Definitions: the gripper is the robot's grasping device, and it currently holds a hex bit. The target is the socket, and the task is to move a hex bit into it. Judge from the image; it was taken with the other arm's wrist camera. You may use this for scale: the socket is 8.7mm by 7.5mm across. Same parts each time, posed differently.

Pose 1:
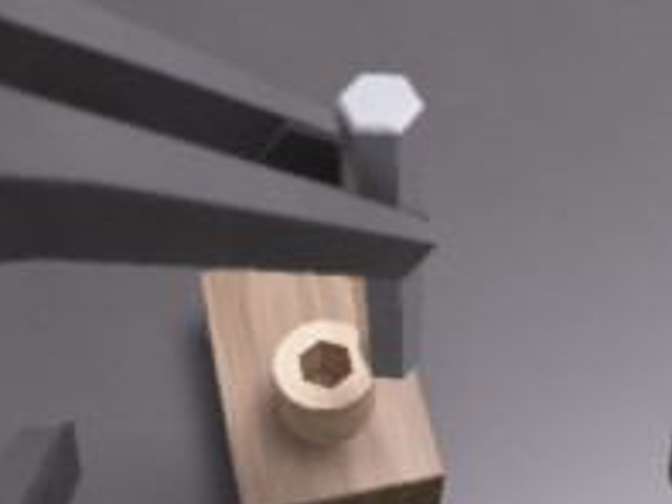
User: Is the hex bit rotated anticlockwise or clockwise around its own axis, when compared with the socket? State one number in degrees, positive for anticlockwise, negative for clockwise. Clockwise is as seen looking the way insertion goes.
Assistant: 11

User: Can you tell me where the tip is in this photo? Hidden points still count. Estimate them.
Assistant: (390, 356)

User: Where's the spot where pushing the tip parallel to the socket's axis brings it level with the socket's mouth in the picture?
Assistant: (388, 396)

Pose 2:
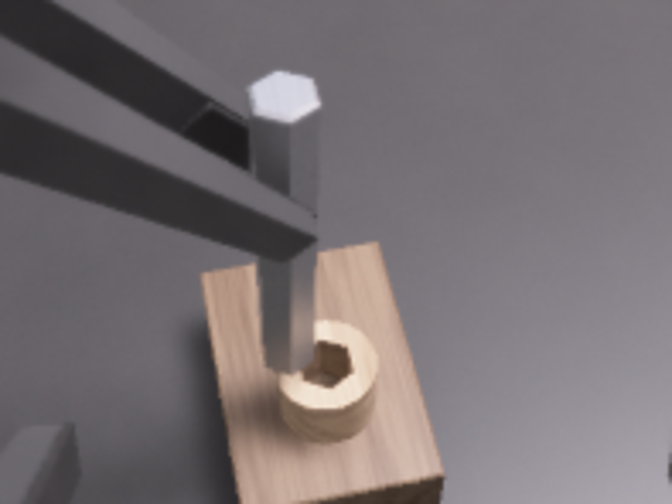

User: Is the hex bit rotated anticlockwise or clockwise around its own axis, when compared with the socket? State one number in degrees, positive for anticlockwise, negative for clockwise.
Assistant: 0

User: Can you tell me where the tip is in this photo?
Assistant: (287, 353)

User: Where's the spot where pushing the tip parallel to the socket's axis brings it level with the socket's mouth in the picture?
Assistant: (287, 358)

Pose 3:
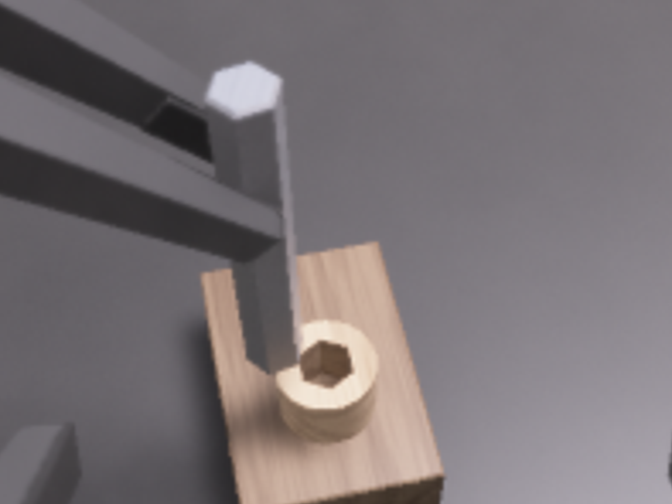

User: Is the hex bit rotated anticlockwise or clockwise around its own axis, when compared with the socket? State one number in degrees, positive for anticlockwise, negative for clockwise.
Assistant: -20

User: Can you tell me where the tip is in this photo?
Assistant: (275, 352)

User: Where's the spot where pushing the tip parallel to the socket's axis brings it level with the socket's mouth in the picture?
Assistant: (278, 374)

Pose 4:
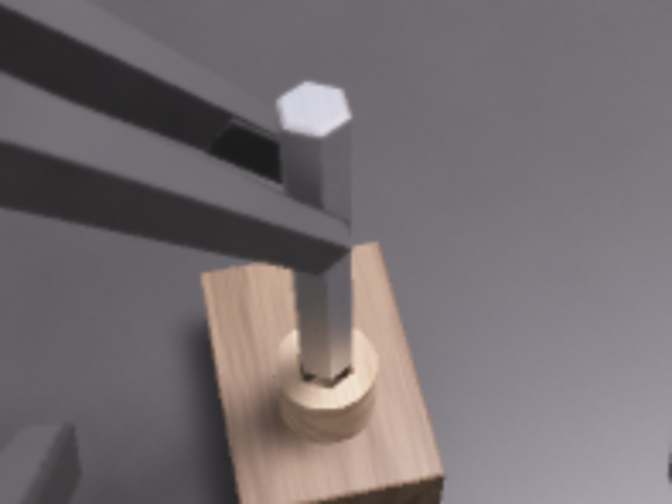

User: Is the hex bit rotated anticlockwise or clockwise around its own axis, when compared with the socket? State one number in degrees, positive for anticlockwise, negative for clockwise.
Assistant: 0

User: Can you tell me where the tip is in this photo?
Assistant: (325, 356)

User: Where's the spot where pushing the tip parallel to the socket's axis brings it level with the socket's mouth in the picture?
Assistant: (325, 364)

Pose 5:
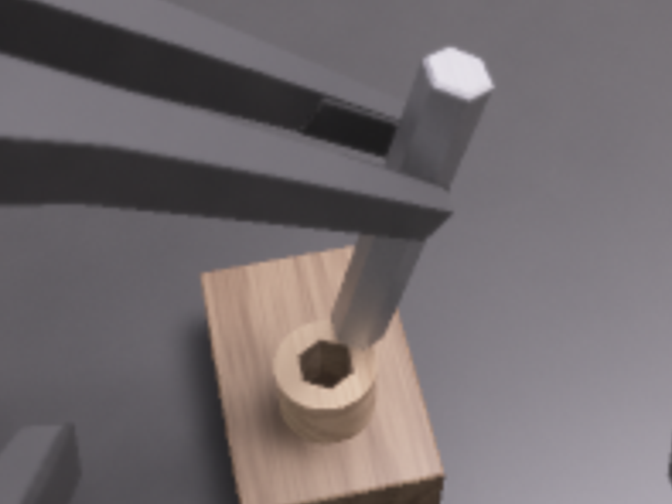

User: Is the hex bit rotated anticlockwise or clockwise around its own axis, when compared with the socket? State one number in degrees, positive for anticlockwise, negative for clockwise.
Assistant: 0

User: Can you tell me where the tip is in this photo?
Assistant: (356, 328)

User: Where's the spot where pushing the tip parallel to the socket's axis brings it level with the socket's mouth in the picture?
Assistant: (356, 340)

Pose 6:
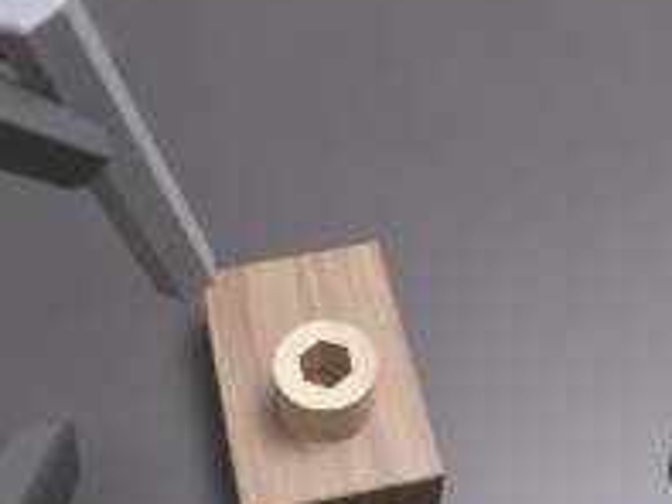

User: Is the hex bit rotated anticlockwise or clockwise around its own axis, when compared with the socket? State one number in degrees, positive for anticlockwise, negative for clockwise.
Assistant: -5

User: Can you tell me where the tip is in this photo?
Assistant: (187, 276)

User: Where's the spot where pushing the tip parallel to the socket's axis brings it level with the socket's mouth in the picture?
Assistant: (211, 380)

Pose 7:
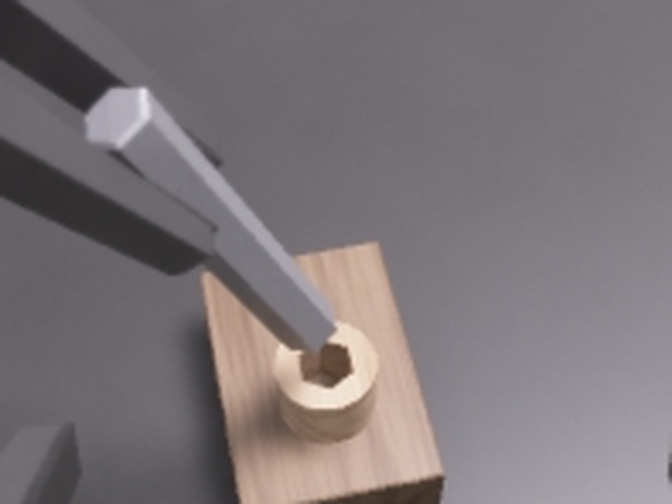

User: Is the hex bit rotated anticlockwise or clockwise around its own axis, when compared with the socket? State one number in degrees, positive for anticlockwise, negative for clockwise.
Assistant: 0

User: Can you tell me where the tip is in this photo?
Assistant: (311, 328)

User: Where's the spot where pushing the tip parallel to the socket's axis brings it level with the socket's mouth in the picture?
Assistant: (314, 371)

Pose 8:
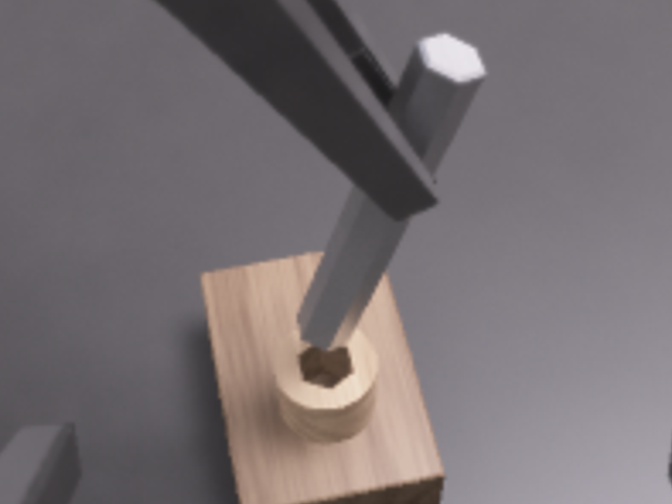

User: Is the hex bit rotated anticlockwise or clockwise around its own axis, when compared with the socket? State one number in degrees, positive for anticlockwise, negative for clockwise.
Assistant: -2

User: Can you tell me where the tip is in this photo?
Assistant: (321, 330)

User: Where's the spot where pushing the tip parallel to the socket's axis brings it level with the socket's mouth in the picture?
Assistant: (322, 349)
